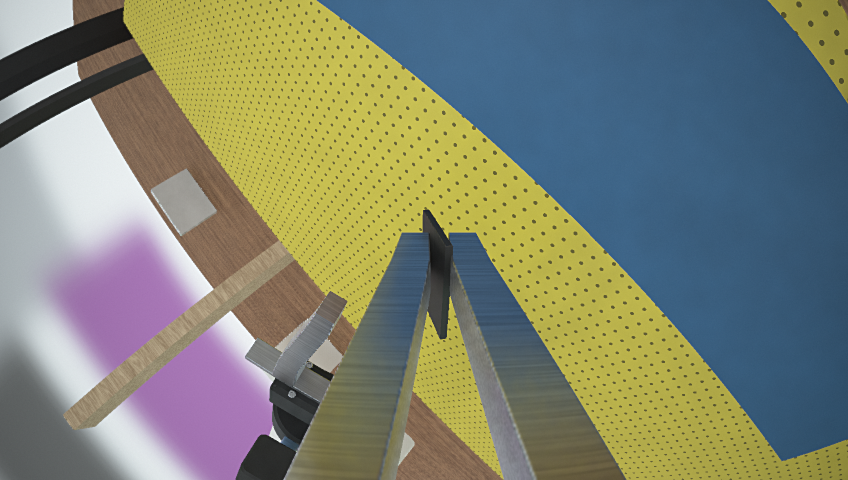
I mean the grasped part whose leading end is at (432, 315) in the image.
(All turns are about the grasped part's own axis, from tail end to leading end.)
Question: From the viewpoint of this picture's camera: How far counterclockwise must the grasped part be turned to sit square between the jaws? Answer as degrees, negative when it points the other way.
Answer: -14
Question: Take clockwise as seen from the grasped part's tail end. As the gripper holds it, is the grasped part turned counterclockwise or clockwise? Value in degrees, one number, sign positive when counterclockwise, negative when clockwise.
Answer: 14
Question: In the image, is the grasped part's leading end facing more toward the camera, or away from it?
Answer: Away
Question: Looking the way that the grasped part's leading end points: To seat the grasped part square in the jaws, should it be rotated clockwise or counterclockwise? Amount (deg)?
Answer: 14° clockwise
